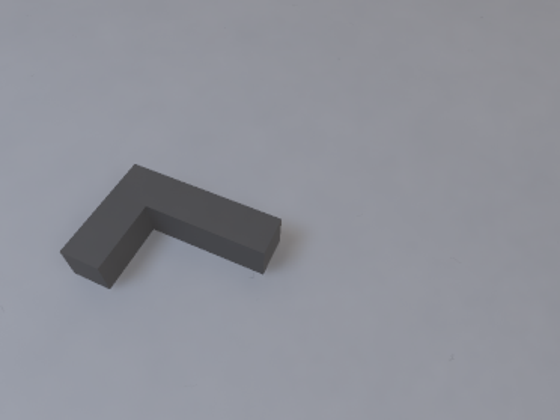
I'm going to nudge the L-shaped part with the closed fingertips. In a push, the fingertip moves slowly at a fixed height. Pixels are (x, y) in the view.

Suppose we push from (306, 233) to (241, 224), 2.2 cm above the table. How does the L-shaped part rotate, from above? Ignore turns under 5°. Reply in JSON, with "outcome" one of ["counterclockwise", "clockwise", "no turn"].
{"outcome": "no turn"}
